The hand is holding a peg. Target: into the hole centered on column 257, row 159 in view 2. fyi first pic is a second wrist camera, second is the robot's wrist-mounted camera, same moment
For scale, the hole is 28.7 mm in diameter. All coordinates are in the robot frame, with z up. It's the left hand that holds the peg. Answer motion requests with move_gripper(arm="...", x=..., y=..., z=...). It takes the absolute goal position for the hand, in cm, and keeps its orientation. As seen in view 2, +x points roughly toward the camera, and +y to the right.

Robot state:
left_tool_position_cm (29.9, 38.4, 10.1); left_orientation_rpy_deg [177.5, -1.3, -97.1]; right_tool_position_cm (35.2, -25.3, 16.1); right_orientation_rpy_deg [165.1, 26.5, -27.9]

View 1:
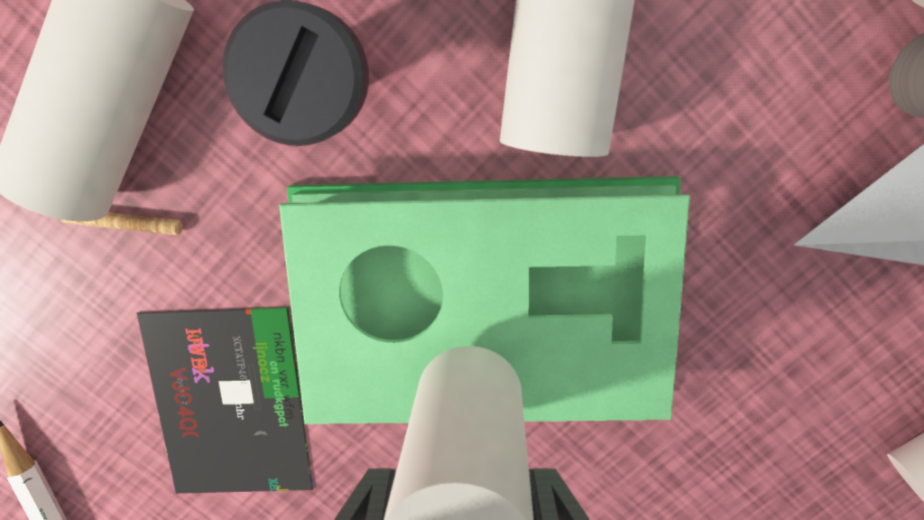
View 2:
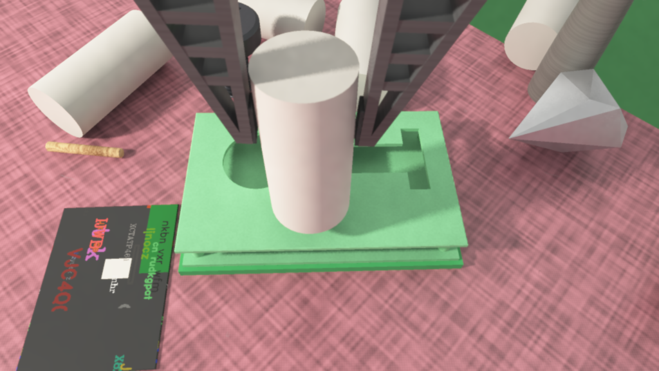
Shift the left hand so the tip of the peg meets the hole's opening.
move_gripper(arm="left", x=27.1, y=36.5, z=9.1)
